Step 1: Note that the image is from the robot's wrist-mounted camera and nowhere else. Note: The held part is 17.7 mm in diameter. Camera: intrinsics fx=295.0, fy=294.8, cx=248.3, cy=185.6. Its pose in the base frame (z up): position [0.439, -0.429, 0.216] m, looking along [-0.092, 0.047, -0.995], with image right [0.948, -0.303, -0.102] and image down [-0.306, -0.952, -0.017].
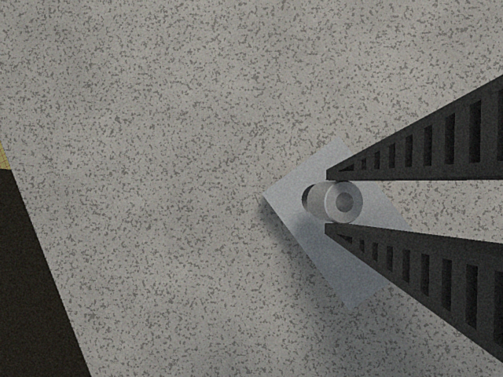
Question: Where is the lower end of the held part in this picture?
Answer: (324, 200)
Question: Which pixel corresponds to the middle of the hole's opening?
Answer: (317, 199)
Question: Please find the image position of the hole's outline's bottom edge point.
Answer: (317, 215)
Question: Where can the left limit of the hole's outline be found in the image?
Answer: (301, 199)
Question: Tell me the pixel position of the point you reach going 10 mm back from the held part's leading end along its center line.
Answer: (336, 201)
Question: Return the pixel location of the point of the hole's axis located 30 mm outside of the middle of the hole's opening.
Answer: (326, 201)
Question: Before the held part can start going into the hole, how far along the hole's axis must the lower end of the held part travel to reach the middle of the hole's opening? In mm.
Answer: Hard to tell when looking along the axis: roughly 16 to 34 mm. A look from the side would settle it.
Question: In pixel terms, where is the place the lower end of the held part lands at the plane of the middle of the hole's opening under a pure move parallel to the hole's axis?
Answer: (316, 198)
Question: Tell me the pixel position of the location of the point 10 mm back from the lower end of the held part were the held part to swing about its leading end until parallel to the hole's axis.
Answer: (328, 201)
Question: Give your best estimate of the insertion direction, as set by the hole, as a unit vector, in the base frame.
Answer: [0.00, 0.00, -1.00]
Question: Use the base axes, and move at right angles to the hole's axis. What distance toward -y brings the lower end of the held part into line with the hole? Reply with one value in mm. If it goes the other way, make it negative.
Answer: 1
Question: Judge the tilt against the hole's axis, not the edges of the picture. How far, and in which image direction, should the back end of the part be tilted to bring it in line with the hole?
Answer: 20° to the left
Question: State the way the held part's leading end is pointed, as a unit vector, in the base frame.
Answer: [-0.32, 0.12, -0.94]
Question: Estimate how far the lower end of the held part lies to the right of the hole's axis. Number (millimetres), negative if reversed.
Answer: -1
